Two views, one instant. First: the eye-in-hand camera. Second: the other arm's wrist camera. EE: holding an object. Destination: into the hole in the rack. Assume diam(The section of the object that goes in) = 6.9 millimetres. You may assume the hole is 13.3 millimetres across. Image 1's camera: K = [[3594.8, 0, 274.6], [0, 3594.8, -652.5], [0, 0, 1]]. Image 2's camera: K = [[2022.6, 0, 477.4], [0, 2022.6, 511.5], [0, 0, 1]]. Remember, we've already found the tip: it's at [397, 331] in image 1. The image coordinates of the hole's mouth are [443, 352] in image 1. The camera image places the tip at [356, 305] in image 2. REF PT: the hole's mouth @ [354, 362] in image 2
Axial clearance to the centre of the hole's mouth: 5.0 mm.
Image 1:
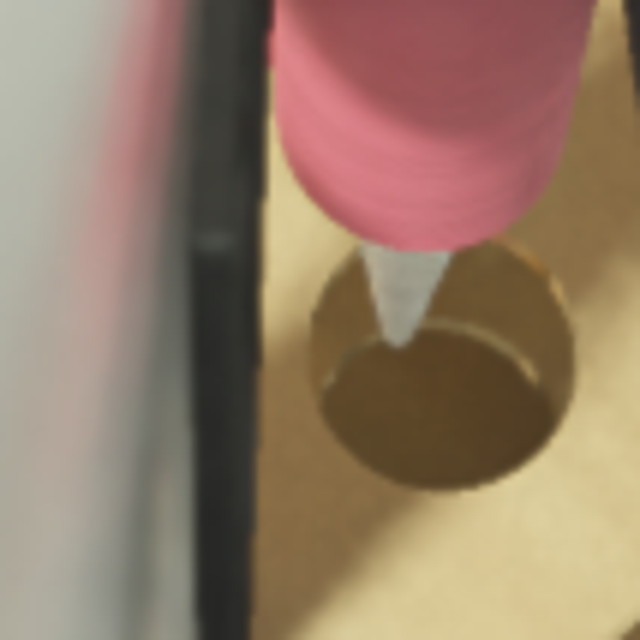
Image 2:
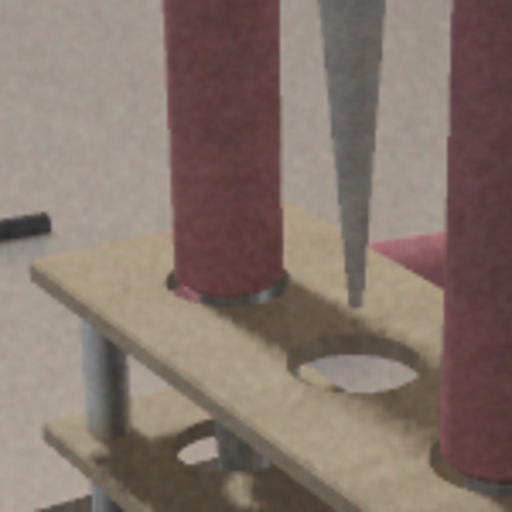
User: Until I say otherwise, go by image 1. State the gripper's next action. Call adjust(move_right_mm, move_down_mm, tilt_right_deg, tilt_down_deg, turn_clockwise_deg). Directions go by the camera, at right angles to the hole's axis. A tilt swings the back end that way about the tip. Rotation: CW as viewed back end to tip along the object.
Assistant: adjust(2.3, -0.2, -1, -1, 0)
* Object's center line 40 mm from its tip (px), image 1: [424, 76]
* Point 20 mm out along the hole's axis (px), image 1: [454, 238]
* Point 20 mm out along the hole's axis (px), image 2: [355, 166]
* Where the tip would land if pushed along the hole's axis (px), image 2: [355, 352]
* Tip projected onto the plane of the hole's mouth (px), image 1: [396, 357]
